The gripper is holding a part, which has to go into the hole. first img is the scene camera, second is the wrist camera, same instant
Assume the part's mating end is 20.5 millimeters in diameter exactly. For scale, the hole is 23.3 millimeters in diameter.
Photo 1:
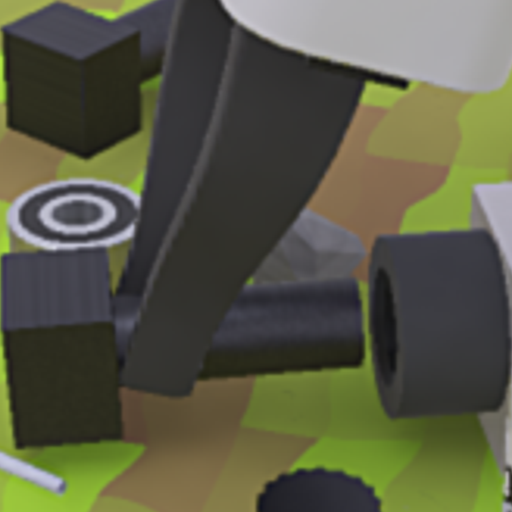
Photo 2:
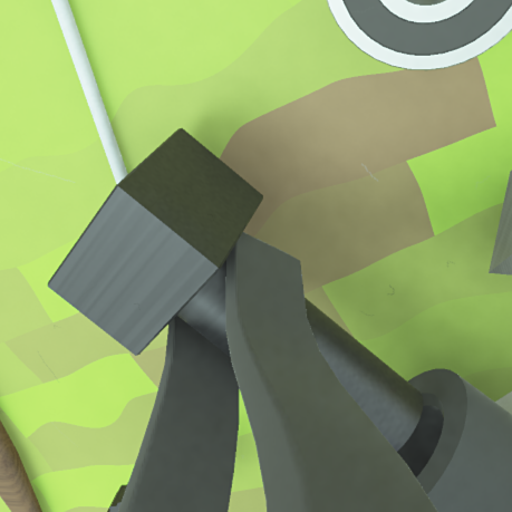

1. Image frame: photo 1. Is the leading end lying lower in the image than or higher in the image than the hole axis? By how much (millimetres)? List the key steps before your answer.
Leading end at (358, 321), hole at (384, 327)
Gap along the axis ≈ 5.5 mm
Pushed straight in, it lands at (382, 319)
Its miss has a component of 7.7 px up in the image
Scale that way ≈ 4.51 px/mm
Offset = 7.7 / 4.51 = 1.7 mm
So: higher, 1.7 mm
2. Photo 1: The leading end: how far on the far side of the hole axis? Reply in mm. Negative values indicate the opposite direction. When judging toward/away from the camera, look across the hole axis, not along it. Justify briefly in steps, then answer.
Photo 1: leading end at (358, 321), hole at (384, 327)
Photo 2: leading end at (389, 426), hole at (400, 444)
Let g be the gap along the axis, d the offset away from photo 1's camera, and s the offset downward in photo 1
s ≈ -1.7 mm
In photo 1 it looks 5.8 mm out along the axis: 0.98 g + 0.18 d = 5.8
In photo 2 it looks -1.9 mm across the axis (down is positive): -0.99 d - 0.12 s = -1.9
Solving: g = 5.5 mm, d = 2.1 mm
So: 2.1
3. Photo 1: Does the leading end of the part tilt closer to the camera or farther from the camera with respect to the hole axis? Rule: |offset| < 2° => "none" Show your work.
If it were straight, the part would be seen about 80° from end-on
It's seen about 83° from end-on
Its tail end leans 83 - 80 = 3° farther from the camera, so its leading end points closer to the camera
So: closer
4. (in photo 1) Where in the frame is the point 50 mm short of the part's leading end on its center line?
(133, 340)
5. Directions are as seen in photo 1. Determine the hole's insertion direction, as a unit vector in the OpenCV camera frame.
[1.00, -0.07, 0.06]
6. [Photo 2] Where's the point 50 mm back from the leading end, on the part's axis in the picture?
(217, 286)
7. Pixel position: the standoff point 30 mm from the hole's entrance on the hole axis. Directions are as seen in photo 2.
(296, 369)
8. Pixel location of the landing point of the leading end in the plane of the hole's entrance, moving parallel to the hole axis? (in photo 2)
(408, 439)
